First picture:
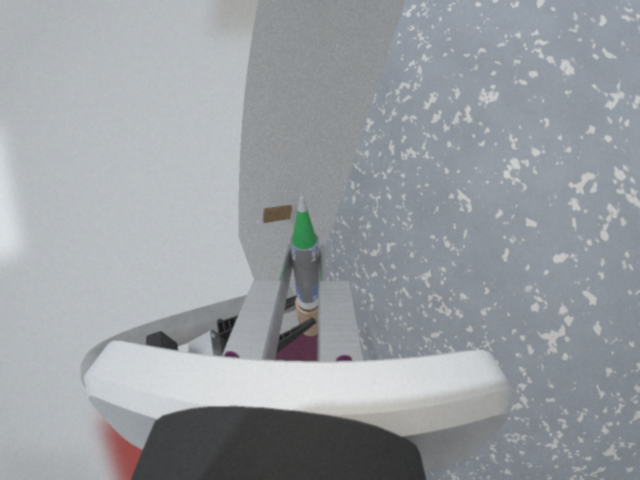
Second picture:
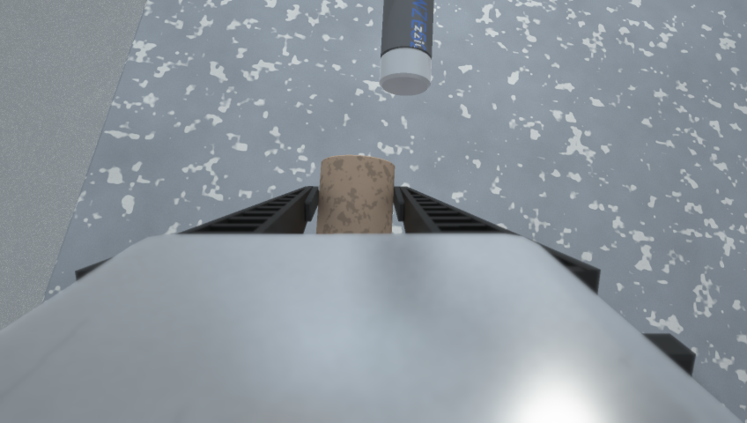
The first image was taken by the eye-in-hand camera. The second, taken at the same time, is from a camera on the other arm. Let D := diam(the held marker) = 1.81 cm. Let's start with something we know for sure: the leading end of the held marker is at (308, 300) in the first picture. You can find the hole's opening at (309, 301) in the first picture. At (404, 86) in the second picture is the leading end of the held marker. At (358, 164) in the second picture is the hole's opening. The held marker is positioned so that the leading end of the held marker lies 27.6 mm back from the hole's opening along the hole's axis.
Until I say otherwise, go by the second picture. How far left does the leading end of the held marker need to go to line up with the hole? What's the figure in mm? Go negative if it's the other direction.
+15

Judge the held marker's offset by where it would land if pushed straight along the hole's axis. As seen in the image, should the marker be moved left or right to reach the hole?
Left

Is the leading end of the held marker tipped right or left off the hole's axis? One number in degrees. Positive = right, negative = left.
0

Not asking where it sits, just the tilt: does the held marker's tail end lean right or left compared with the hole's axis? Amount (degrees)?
0 deg

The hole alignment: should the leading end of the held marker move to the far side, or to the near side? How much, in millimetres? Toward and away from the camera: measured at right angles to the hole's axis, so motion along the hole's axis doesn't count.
far side, 4 mm

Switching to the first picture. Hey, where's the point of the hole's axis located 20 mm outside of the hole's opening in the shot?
(308, 290)

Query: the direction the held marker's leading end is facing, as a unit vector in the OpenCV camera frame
[0.00, 0.67, 0.74]

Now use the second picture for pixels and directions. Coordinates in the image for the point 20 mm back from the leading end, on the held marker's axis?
(407, 33)

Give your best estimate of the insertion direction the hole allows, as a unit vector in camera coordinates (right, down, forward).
[-0.05, 0.99, -0.14]

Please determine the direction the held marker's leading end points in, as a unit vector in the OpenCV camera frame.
[-0.05, 0.99, -0.14]

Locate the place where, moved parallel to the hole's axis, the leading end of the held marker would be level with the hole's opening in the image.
(401, 163)

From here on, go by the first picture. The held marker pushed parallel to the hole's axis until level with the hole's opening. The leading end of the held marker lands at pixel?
(309, 316)
